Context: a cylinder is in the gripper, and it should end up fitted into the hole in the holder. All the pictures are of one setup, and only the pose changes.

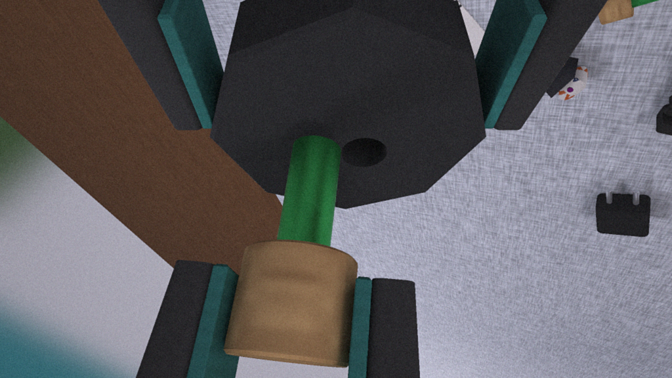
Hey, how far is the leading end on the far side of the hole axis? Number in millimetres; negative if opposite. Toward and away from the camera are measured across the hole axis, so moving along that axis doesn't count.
-7.5
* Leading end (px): [317, 149]
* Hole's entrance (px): [364, 153]
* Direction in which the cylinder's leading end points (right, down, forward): [0.10, -0.90, 0.43]
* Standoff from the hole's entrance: 4.9 mm

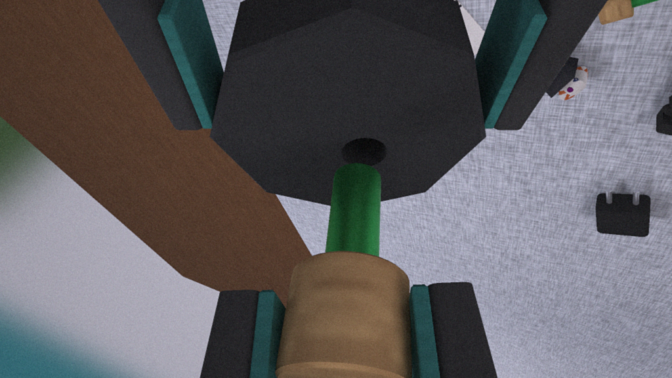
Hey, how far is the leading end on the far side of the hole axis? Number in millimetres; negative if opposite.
-2.6
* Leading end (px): [357, 179]
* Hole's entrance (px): [364, 153]
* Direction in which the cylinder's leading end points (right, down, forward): [0.09, -0.78, 0.62]
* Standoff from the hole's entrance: 8.4 mm

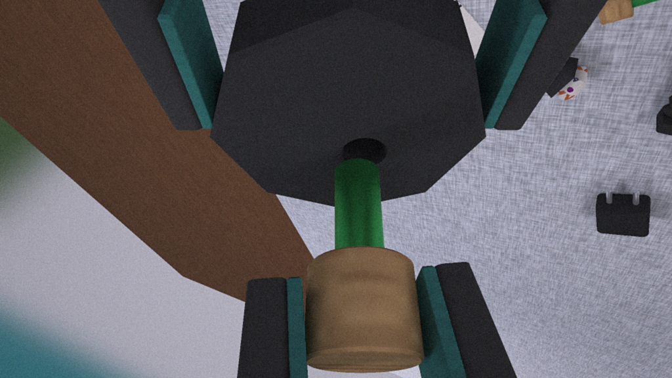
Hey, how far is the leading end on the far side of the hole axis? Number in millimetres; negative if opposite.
1.0
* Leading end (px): [356, 172]
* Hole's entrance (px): [364, 153]
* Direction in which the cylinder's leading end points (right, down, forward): [0.00, -0.83, 0.56]
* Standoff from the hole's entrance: 4.1 mm

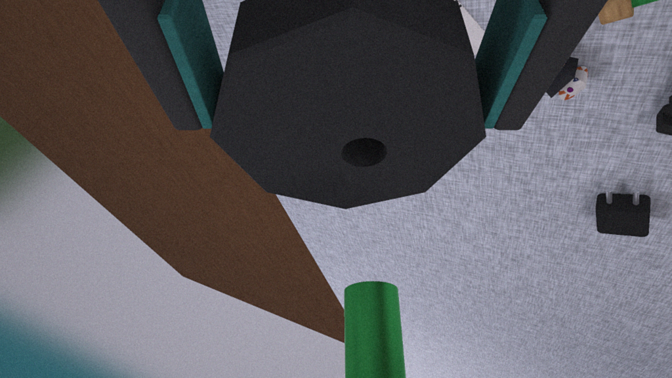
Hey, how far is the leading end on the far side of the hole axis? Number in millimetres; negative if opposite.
0.0
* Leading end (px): [371, 290]
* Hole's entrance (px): [364, 153]
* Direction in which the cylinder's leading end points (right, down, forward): [0.00, -0.83, 0.56]
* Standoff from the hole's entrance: 29.9 mm

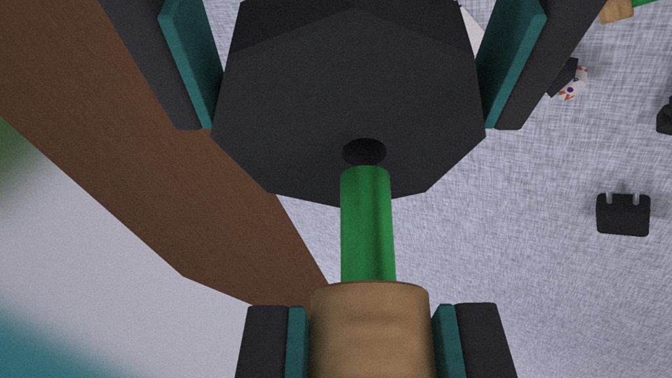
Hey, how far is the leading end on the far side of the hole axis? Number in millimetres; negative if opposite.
-5.6
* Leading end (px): [364, 177]
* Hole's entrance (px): [364, 153]
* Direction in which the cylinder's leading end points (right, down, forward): [0.00, -0.90, 0.44]
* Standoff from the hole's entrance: 10.3 mm

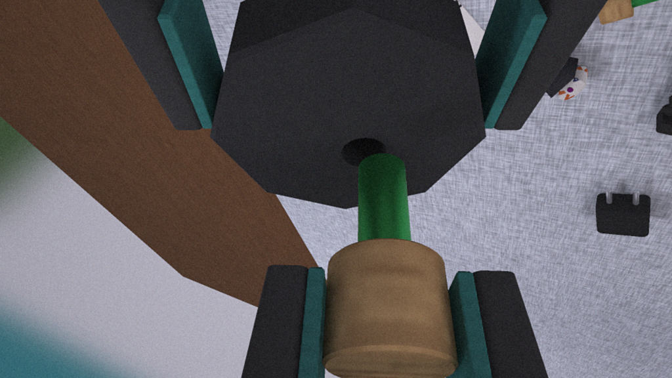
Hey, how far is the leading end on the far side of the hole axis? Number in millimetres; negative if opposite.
-2.3
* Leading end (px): [381, 169]
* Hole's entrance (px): [364, 153]
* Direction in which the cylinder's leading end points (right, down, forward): [0.04, -0.79, 0.62]
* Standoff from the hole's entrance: 6.3 mm

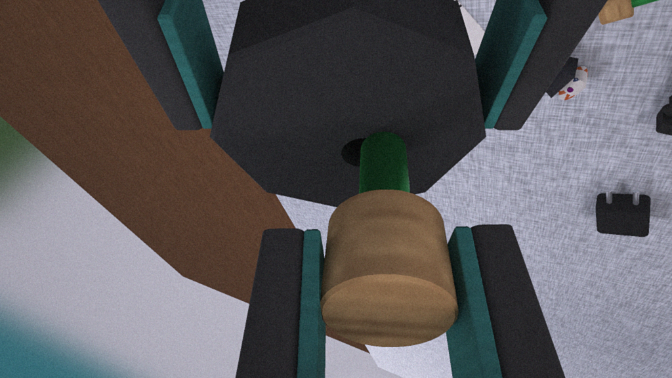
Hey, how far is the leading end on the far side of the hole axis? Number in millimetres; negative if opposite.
-2.3
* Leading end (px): [383, 150]
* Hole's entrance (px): [364, 153]
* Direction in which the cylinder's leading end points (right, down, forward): [0.07, -0.69, 0.72]
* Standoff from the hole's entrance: 1.4 mm
